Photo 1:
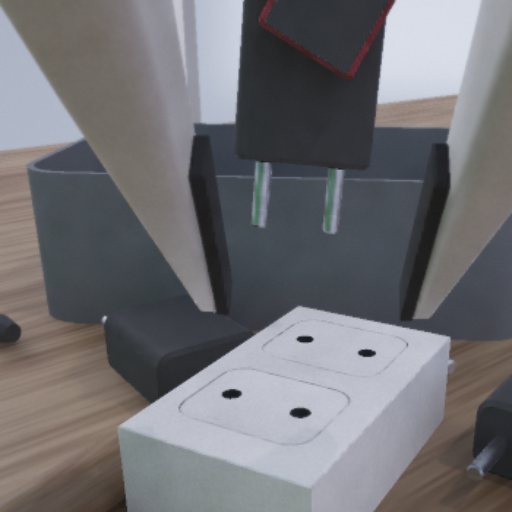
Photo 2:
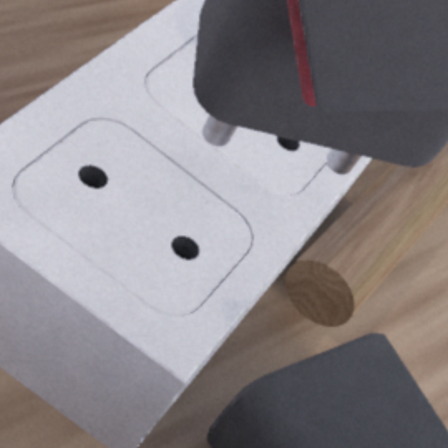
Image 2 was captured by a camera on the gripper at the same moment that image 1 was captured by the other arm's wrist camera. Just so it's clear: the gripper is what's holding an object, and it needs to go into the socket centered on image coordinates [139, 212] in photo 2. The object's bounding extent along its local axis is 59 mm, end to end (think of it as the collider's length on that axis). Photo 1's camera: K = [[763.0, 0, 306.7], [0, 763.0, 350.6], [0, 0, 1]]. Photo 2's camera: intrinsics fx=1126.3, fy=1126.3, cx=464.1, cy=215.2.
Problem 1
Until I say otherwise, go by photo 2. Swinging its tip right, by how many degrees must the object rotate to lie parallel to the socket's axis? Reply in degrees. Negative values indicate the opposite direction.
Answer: -1.8

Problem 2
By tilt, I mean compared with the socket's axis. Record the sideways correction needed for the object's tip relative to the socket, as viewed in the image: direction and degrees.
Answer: Left, 1.8°

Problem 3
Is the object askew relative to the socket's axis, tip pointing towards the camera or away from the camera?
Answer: away

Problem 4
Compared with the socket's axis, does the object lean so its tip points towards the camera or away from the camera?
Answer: away

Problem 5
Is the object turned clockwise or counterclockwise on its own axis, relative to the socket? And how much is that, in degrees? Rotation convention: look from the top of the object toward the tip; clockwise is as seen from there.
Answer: counterclockwise, 31.4°

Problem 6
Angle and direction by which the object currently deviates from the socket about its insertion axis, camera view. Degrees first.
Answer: 31.4° counterclockwise

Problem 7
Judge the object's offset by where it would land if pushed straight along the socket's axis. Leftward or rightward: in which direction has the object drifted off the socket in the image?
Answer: Rightward

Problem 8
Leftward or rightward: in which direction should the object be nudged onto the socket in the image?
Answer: Leftward

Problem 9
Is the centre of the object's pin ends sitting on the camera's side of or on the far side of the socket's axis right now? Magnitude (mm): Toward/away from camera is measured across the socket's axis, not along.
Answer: camera's side, 3.1 mm

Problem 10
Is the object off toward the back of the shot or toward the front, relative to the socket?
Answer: Toward the front

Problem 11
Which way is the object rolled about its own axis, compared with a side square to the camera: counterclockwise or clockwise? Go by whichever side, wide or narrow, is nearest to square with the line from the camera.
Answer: counterclockwise

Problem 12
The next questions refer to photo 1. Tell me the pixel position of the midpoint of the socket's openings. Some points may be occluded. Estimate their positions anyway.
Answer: x=335, y=346

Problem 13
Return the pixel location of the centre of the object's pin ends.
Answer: x=294, y=229

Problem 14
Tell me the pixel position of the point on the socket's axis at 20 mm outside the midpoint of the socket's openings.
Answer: x=336, y=277

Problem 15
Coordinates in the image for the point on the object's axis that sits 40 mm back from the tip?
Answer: x=308, y=71

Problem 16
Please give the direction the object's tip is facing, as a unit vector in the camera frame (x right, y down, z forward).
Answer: [-0.09, 0.96, 0.27]

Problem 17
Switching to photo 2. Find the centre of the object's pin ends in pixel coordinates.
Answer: x=278, y=150

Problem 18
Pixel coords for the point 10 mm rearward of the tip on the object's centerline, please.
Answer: x=301, y=114

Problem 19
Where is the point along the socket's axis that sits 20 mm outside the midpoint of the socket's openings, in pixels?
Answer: x=184, y=137

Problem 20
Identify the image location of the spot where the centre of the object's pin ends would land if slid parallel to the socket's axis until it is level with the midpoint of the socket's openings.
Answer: x=200, y=264

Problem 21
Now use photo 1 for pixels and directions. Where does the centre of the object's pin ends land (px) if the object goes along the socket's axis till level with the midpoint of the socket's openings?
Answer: x=295, y=335
